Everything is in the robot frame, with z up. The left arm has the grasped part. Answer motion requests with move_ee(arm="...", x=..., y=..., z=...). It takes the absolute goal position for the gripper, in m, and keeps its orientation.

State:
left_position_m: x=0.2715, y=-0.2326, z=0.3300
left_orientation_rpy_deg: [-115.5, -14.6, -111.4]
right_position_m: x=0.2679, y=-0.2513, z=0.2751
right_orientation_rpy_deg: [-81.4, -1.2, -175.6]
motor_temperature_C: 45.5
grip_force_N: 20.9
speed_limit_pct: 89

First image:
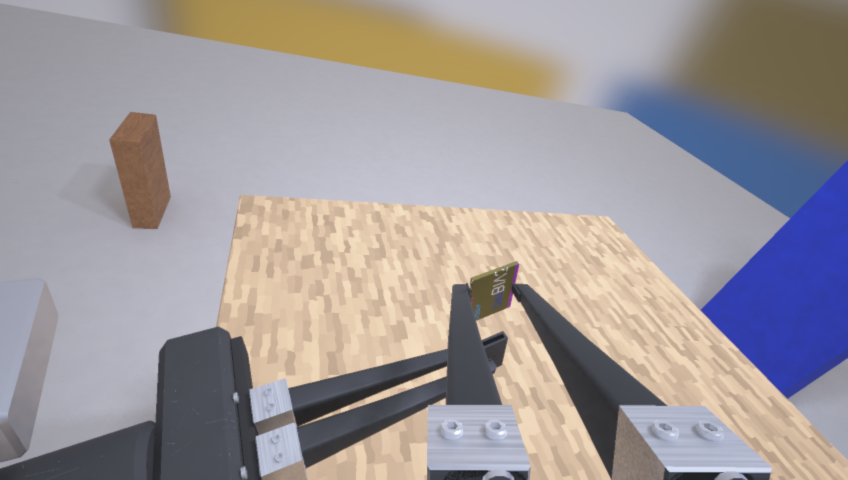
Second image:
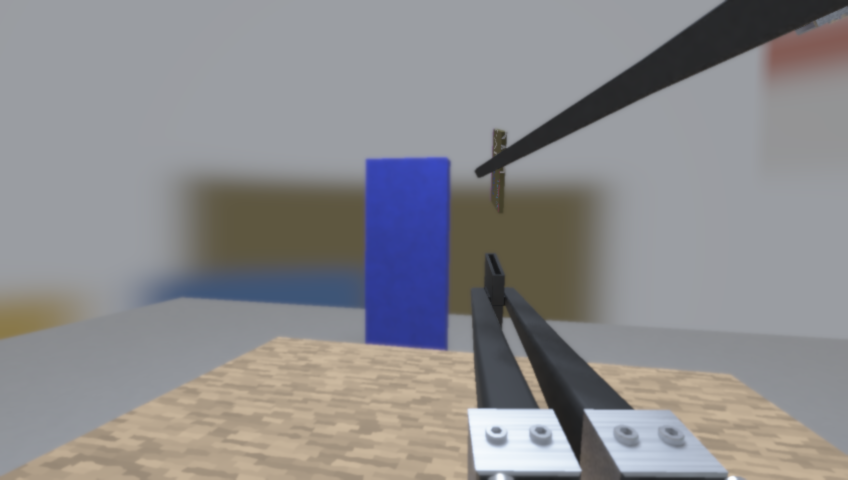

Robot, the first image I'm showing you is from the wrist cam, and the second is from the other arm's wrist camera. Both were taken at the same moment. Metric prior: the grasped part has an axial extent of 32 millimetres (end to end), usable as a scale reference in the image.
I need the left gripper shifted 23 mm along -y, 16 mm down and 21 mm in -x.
move_ee(arm="left", x=0.2505, y=-0.2556, z=0.3140)

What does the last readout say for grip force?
20.9 N
